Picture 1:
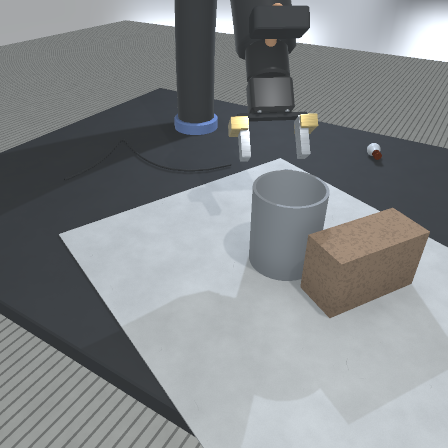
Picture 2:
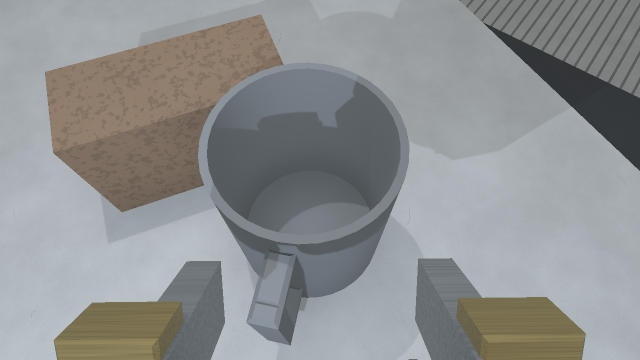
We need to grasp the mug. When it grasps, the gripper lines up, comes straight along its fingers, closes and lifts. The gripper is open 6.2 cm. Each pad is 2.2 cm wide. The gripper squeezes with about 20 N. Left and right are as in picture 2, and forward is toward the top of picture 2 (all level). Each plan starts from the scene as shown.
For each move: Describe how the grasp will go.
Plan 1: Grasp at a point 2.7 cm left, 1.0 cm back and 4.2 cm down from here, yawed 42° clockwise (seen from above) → A finger catches its edge, and pushes it aside.
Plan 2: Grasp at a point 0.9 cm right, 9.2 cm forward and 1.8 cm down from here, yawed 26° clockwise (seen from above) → A finger hits the mug on the way in.
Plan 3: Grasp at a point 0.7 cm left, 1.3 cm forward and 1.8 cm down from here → It's held firmly, and lifts cleanly.
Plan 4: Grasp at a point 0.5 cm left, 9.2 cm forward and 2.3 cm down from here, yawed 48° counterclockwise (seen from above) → It's held firmly, and lifts cleanly.
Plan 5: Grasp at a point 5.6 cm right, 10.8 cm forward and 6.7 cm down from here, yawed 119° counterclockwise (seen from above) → The fingers miss it, and close on air.
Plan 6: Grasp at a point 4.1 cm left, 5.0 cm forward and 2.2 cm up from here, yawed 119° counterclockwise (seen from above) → The fingers miss it, and close on air.
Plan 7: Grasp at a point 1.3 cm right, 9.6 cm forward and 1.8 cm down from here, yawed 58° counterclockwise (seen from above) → It's held firmly, and lifts cleanly.
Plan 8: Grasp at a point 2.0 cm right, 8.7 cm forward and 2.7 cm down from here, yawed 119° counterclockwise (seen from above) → A finger hits the mug on the way in.
